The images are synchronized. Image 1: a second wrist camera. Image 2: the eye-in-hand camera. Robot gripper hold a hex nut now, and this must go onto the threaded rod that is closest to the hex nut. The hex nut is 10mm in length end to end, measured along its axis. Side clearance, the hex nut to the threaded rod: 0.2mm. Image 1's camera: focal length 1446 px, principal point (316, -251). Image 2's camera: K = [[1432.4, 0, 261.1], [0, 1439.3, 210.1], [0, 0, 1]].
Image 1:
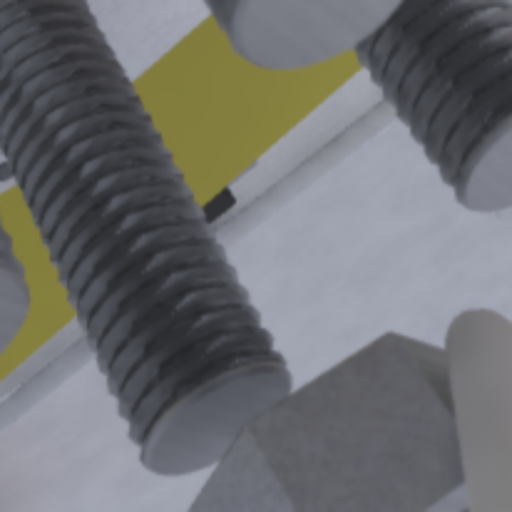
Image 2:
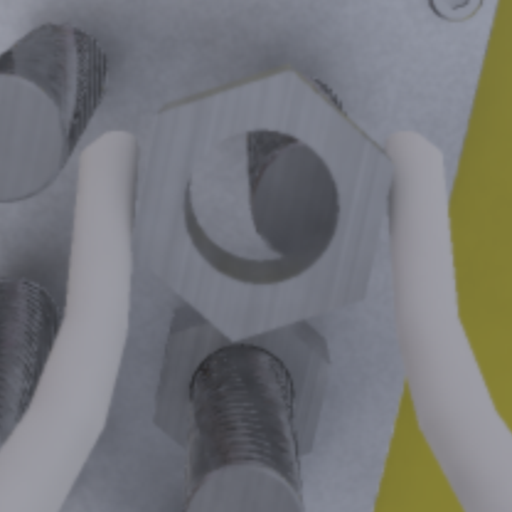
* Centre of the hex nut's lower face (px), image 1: (316, 434)
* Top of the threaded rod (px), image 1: (221, 424)
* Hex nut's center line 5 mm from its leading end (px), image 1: (357, 500)
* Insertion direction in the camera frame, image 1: [-0.48, -0.58, 0.66]
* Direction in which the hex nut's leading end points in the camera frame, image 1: [-0.54, -0.59, 0.60]
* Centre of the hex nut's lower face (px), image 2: (261, 189)
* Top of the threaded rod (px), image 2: (315, 203)
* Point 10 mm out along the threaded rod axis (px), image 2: (321, 230)
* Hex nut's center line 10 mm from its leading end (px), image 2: (261, 207)
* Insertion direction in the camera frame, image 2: [-0.02, -0.23, 0.97]
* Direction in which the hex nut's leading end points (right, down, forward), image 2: [0.00, -0.15, 0.99]
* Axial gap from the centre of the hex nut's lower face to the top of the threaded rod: 4.4 mm
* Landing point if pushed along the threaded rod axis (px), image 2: (260, 179)
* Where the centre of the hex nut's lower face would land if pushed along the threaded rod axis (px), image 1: (286, 378)
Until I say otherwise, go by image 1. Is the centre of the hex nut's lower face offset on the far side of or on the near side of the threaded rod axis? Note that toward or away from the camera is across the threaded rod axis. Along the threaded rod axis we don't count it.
Near side
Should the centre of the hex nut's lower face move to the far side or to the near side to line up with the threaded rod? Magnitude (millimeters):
0.7 mm to the far side
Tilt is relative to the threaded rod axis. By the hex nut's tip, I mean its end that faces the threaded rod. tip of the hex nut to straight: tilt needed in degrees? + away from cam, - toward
+3.1°
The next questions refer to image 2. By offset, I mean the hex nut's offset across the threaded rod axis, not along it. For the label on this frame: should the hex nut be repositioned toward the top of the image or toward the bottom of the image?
Bottom
